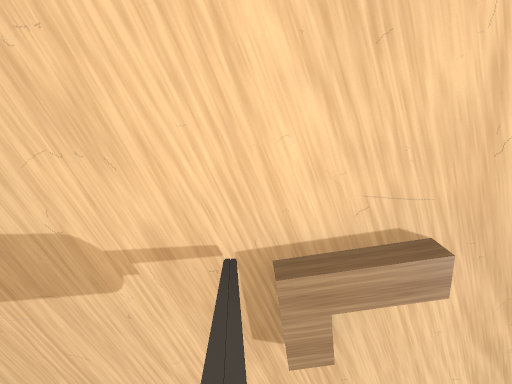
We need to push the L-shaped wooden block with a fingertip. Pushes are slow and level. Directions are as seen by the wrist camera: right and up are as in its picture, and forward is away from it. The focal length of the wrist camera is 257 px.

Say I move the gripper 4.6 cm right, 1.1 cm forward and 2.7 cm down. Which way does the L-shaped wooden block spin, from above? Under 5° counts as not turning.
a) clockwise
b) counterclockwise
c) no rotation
b
